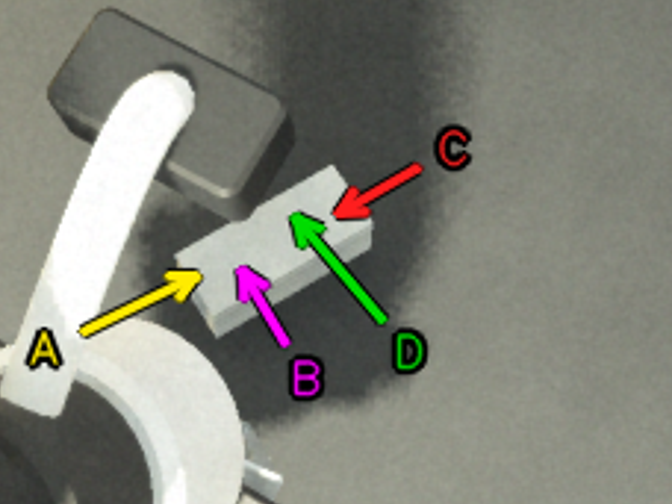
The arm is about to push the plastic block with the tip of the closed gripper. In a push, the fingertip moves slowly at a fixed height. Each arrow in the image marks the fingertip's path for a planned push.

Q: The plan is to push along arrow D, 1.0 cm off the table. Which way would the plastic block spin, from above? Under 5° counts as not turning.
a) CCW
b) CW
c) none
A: a
